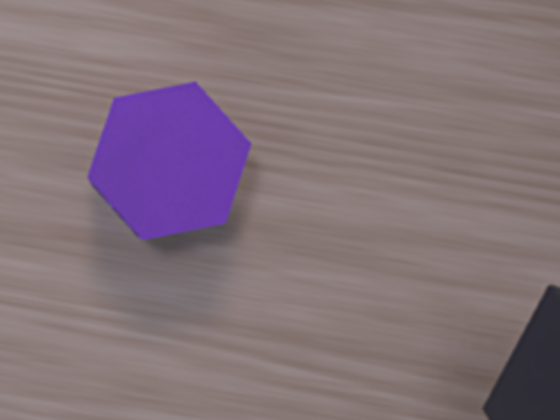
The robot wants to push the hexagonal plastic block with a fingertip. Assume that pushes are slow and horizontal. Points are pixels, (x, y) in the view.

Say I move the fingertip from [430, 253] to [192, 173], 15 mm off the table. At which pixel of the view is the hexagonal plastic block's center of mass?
[164, 165]

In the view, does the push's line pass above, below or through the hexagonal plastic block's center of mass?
Through it

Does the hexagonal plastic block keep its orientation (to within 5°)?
Yes
